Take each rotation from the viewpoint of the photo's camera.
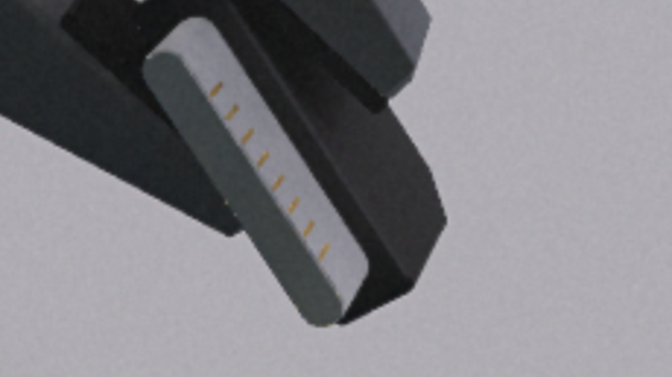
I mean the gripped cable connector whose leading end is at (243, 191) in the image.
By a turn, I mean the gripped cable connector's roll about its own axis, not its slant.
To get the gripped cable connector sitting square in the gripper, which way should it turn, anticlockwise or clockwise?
anticlockwise
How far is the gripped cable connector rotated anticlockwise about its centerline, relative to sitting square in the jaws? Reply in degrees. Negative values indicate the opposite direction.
-12.4
